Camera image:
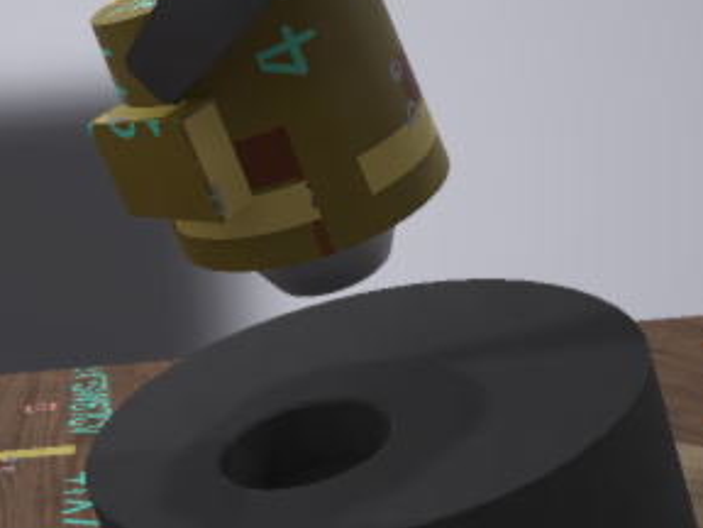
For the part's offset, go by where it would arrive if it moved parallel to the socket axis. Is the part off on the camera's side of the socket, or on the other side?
the other side
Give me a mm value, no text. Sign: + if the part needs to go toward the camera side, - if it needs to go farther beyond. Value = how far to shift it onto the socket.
10
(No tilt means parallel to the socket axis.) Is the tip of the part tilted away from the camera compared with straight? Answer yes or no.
yes
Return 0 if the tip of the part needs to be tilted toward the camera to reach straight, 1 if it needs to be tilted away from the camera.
0
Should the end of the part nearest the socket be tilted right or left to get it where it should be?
left
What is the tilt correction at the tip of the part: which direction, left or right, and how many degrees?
Left, 4°
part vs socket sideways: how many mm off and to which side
17 mm, right
